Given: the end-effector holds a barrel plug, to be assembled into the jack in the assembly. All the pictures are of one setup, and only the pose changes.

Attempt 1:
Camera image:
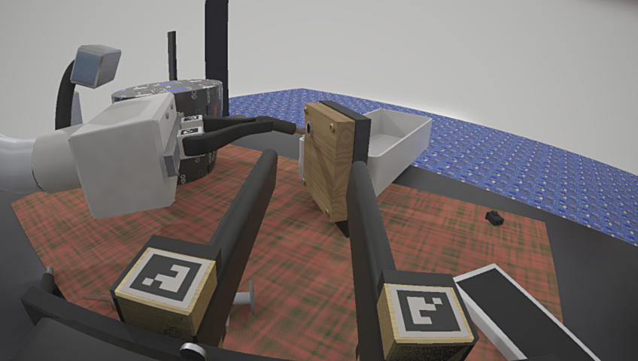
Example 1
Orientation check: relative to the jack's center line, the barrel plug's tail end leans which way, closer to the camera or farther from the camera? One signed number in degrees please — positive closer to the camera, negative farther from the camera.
+18
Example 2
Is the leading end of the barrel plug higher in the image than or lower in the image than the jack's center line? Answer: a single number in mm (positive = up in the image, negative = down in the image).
-2.4

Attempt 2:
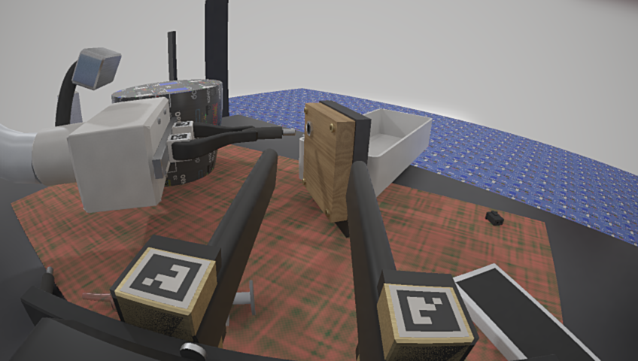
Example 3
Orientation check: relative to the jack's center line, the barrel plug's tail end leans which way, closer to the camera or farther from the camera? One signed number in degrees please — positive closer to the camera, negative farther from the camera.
-12
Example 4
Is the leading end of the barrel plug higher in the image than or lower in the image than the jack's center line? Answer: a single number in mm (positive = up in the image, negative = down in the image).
-2.3

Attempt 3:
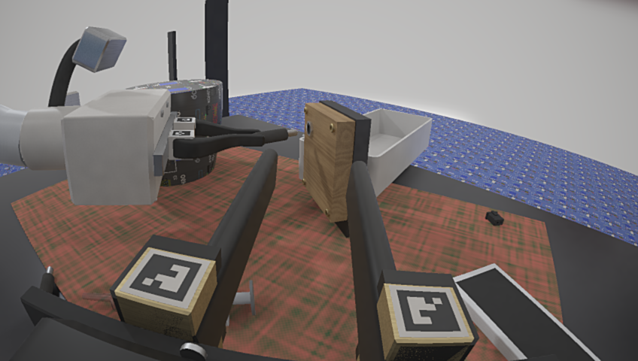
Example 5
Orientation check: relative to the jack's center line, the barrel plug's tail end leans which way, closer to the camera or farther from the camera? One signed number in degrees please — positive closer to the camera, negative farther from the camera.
+18
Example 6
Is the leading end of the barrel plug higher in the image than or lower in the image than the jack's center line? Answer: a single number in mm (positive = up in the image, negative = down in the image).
-2.5

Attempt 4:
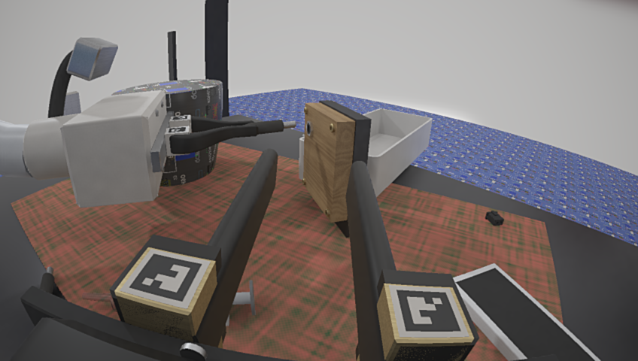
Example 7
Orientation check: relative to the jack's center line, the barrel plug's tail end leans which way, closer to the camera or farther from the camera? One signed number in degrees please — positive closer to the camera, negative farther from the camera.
-3
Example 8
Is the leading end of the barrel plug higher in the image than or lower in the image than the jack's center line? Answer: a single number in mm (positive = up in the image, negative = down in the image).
+4.2

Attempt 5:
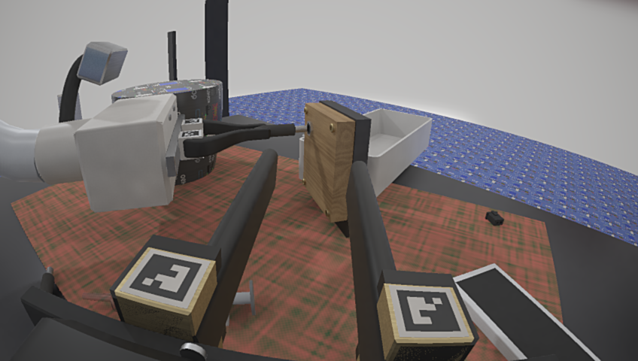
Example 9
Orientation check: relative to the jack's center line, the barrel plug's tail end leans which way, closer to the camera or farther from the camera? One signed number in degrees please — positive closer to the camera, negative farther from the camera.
0
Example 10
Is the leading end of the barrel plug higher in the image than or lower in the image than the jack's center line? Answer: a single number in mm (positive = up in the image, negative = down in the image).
0.0

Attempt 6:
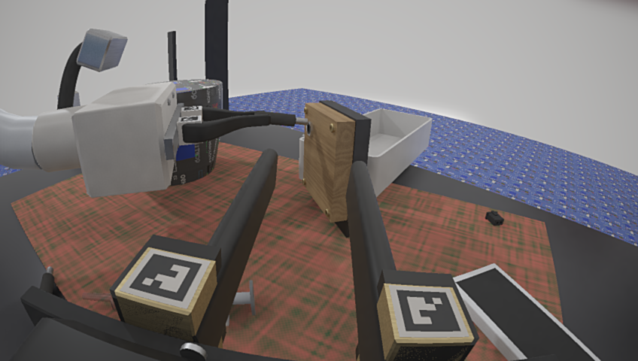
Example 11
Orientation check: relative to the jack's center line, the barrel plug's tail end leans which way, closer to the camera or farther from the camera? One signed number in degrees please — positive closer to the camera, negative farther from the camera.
-4
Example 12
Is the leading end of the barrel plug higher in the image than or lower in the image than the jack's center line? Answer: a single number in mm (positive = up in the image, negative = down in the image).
+5.2

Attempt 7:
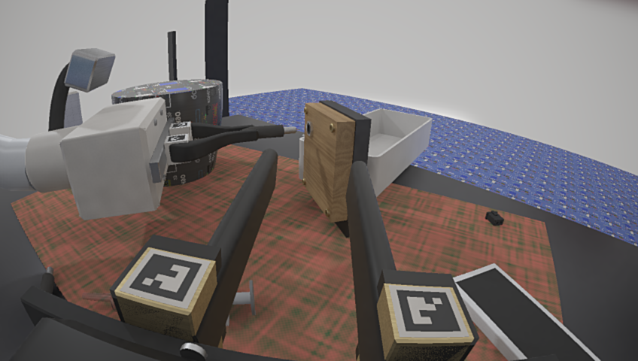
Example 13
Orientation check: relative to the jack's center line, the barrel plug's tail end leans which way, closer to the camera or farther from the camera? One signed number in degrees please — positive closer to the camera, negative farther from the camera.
0
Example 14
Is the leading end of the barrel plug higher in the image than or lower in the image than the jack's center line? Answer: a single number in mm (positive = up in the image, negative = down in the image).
-0.5

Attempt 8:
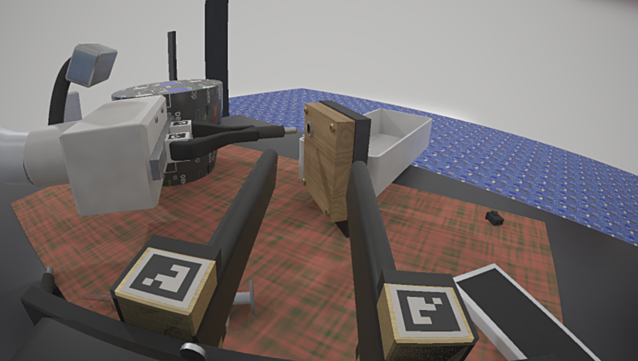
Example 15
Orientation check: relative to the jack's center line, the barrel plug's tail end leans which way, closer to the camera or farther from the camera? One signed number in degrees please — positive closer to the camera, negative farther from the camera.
0
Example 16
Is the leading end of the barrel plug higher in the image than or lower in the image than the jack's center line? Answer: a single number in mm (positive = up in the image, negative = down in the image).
-0.8
